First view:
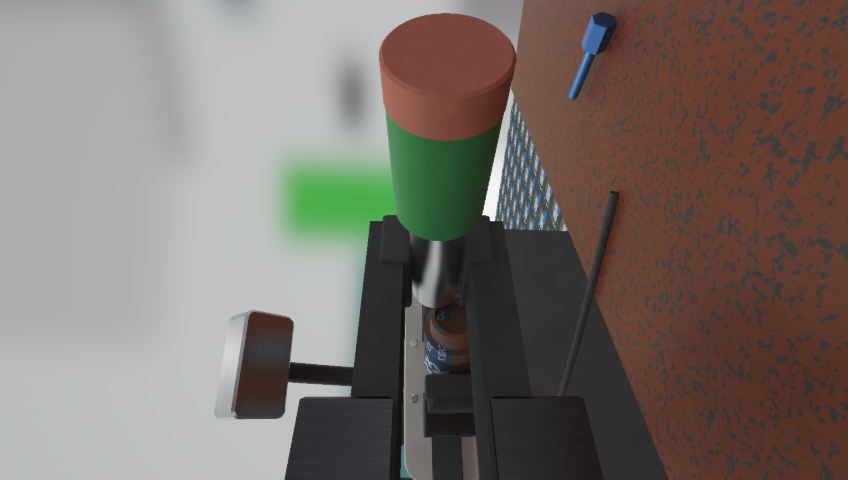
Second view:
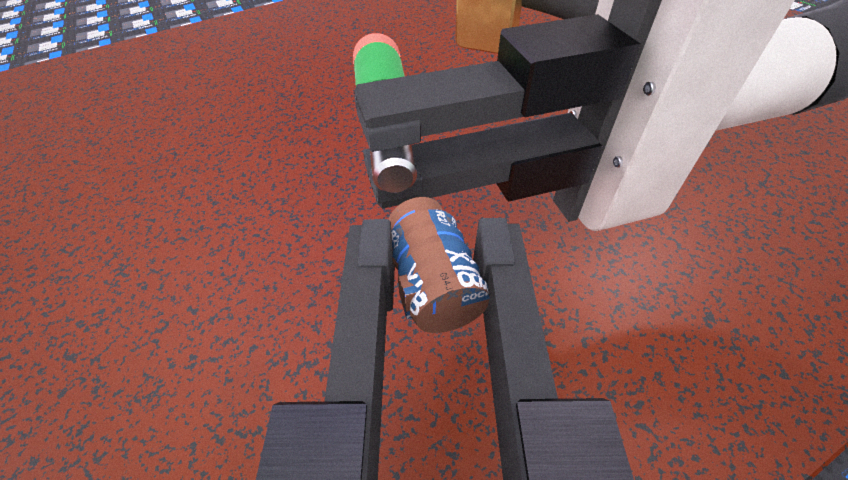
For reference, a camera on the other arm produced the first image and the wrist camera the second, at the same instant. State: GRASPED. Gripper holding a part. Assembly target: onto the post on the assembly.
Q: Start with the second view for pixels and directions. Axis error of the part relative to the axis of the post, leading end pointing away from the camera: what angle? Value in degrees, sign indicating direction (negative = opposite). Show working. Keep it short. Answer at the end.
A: If it were straight, the part would be seen about 46° from end-on
It's seen about 48° from end-on
Its tail end leans 48 - 46 = 2° away from the camera, so its leading end points toward the camera
=> -2
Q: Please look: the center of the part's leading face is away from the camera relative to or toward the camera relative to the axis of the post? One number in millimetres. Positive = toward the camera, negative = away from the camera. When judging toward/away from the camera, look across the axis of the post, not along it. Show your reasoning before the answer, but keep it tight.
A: The second view: leading end at (415, 217), post at (395, 179)
The first view: leading end at (456, 315), post at (434, 289)
Let g be the gap along the axis, d the offset away from the second view's camera, and s the offset to the right in the second view
s ≈ 4.7 mm
In the second view it looks 14.5 mm out along the axis: 0.65 g + 0.76 d - 0.02 s = 14.5
In the first view it looks 8.9 mm across the axis (right is positive): 1.0 d - 0.01 s = 8.9
Solving: g = 12.0 mm, d = 8.9 mm
=> -8.9
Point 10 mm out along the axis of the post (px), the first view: (434, 300)
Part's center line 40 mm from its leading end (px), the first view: (451, 360)
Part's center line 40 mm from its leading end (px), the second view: (453, 310)
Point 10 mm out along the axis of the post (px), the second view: (398, 198)
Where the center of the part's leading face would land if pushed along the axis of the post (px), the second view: (411, 195)
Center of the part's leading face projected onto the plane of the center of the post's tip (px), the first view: (458, 302)
